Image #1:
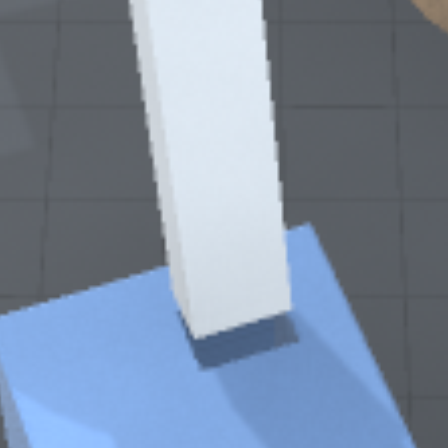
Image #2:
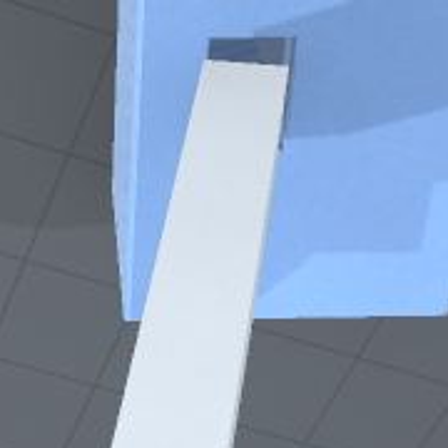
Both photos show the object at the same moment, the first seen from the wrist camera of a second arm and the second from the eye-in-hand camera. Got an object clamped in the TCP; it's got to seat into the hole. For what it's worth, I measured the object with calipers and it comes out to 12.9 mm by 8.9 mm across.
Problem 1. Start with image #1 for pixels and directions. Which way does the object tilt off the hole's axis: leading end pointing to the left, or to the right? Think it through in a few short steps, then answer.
Leading end at (232, 301)
30 mm back along its center line: (209, 119)
If it were straight, that would be at (228, 153)
The difference has a component of 18.1 px to the left
At about 8.64 px/mm, that's 18.1 / 8.64 = 2.1 mm
Its rear end leans asin(2.1 / 30) = 4° that way, so its leading end points to the right
Final answer: right
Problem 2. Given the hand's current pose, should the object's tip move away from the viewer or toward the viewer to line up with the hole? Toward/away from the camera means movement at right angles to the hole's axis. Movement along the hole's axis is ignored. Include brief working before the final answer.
Image #1: leading end at (232, 301), hole at (238, 326)
Image #2: leading end at (240, 119), hole at (247, 96)
Let g be the gap along the axis, d the offset away from image #1's camera, and s the offset to the right in image #1
s ≈ -0.8 mm
In image #1 it looks 3.1 mm out along the axis: 0.56 g + 0.83 d = 3.1
In image #2 it looks 2.1 mm out along the axis: 0.48 g - 0.5 d - 0.72 s = 2.1
Solving: g = 4.1 mm, d = 0.9 mm
Final answer: toward
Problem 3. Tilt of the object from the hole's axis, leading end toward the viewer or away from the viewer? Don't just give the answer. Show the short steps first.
If it were straight, the object would be seen about 34° from end-on
It's seen about 45° from end-on
Its rear end leans 45 - 34 = 11° away from the viewer, so its leading end points toward the viewer
Final answer: toward
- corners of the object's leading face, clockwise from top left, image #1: (172, 292), (268, 264), (292, 309), (194, 339)
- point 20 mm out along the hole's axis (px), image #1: (236, 232)
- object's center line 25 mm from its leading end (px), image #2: (215, 246)
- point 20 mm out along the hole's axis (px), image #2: (269, 192)
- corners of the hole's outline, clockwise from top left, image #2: (210, 40), (296, 38), (283, 150), (201, 151)
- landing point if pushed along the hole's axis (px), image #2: (236, 100)
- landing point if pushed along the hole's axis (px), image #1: (232, 319)
